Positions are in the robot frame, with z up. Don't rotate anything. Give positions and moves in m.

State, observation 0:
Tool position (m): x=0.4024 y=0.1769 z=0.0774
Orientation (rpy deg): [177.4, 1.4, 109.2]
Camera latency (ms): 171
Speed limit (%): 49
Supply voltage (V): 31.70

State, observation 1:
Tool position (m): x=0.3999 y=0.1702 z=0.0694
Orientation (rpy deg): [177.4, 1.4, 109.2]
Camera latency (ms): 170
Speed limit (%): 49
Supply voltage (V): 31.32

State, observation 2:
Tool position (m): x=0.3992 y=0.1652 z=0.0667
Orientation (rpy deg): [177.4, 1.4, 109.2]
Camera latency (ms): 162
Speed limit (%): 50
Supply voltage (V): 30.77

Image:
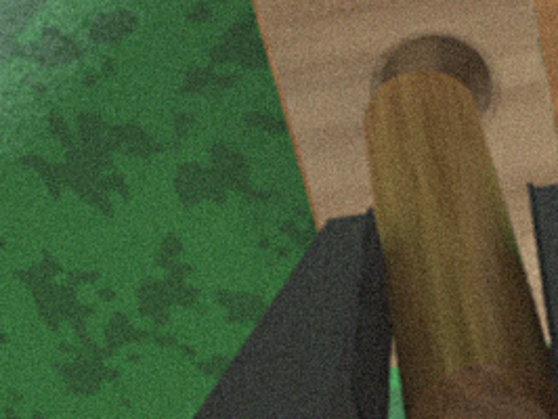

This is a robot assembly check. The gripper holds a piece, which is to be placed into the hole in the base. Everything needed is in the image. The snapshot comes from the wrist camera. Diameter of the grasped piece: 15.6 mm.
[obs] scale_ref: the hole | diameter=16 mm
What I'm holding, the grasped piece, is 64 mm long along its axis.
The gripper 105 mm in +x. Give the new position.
x=0.5042 y=0.1652 z=0.0667

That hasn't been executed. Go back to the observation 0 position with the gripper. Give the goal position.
x=0.4024 y=0.1769 z=0.0774

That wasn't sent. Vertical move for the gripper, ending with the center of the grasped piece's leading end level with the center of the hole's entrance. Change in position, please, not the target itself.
x=0.0000 y=0.0000 z=-0.0063
